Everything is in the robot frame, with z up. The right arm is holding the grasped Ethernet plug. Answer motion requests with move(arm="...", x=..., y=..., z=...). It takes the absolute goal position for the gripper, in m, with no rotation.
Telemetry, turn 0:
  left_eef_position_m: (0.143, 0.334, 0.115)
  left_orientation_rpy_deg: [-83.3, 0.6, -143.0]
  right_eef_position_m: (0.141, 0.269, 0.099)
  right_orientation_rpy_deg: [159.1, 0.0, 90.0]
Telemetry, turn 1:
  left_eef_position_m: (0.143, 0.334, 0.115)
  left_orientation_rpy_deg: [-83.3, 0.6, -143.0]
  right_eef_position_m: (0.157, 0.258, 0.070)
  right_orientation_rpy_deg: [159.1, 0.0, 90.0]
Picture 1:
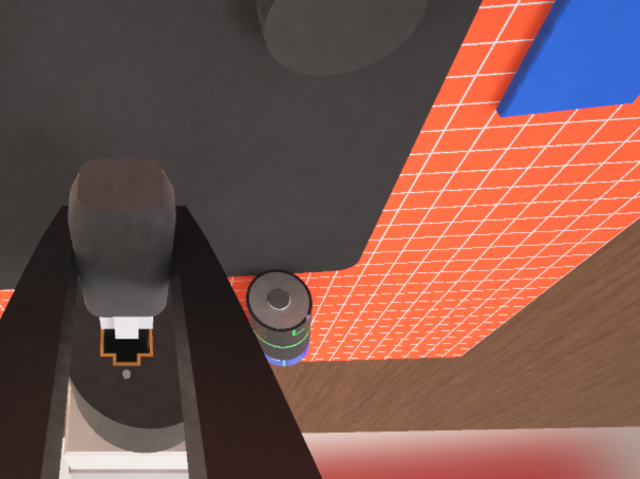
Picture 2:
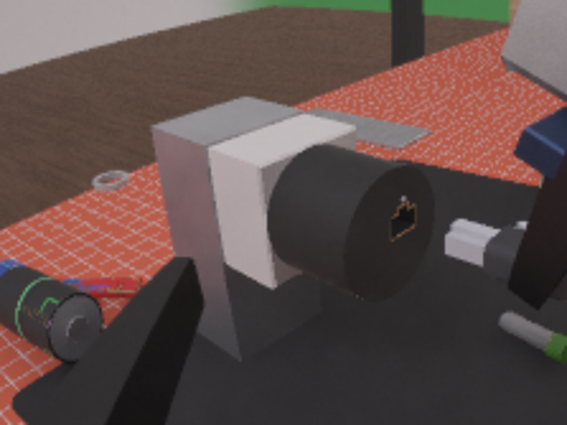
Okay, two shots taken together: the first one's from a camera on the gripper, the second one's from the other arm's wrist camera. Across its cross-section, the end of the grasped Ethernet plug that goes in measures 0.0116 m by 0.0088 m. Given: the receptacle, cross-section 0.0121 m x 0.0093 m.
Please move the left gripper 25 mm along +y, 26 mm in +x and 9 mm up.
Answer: move(arm="left", x=0.169, y=0.359, z=0.124)
